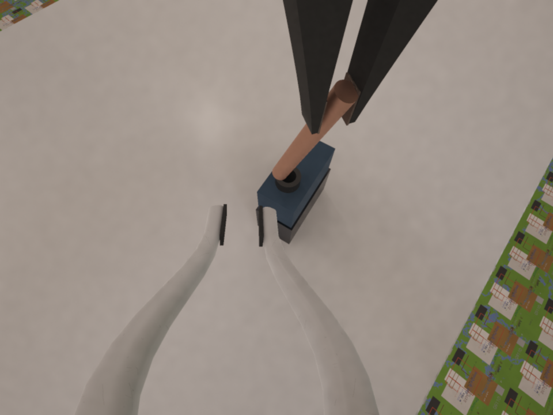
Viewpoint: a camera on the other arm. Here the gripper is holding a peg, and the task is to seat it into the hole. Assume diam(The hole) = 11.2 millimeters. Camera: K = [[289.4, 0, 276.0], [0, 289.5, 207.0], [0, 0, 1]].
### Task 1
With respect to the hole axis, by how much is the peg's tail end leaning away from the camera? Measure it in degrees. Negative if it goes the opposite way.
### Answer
-8
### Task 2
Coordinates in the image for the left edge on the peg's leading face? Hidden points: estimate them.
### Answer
(272, 171)
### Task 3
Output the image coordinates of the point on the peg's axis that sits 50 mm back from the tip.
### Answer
(310, 134)
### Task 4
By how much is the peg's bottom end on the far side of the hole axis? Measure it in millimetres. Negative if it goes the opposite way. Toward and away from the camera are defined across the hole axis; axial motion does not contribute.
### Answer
-7.7
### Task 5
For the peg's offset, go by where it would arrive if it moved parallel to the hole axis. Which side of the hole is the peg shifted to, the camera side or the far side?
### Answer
The camera side, 7.7 mm.
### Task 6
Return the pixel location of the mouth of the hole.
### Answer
(288, 175)
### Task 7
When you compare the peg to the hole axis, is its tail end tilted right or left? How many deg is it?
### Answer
Right, 16°
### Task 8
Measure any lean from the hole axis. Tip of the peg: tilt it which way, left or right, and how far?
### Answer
16° to the right
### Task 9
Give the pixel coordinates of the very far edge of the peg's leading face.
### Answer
(280, 165)
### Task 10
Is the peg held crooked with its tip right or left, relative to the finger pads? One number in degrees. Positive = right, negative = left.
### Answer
-12
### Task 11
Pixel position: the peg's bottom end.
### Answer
(279, 172)
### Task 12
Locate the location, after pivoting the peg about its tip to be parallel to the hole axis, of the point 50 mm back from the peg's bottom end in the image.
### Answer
(282, 118)
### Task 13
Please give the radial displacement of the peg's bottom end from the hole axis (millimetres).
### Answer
9.6 mm
